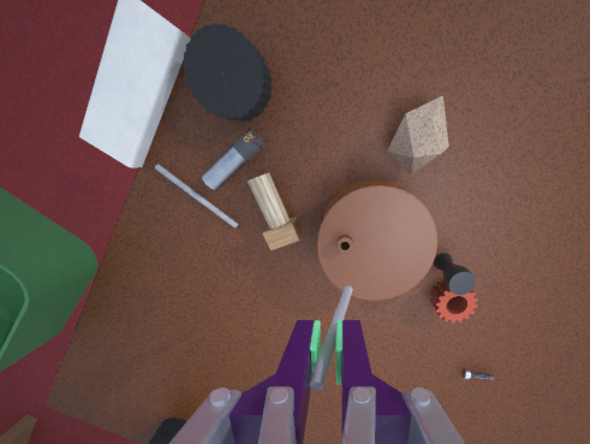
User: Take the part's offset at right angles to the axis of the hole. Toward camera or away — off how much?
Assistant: 10.1 mm away from the camera.
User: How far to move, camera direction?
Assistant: 10.1 mm toward the camera.
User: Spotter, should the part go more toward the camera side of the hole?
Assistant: Yes
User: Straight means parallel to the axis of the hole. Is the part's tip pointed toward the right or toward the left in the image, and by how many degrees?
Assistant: Toward the right, 9.2°
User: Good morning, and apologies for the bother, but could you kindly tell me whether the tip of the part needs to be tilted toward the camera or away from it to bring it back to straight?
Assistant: Toward
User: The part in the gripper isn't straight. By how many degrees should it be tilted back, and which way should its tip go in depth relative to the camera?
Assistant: 2.4°, tip toward the camera
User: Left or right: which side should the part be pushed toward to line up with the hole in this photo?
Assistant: left
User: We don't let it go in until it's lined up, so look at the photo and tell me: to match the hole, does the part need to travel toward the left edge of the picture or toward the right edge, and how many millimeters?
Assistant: Toward the left edge, 1.5 mm
